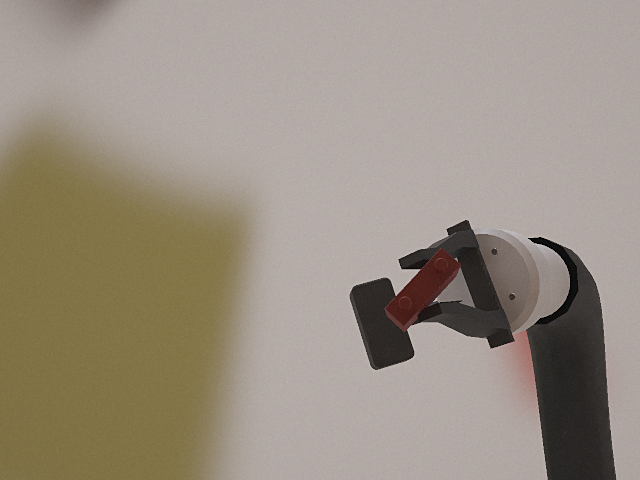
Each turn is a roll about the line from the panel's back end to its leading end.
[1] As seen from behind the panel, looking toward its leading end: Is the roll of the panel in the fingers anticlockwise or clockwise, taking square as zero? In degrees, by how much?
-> clockwise, 29°
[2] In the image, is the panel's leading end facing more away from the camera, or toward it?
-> toward
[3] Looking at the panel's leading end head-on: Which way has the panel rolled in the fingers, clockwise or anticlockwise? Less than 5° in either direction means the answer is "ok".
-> anticlockwise
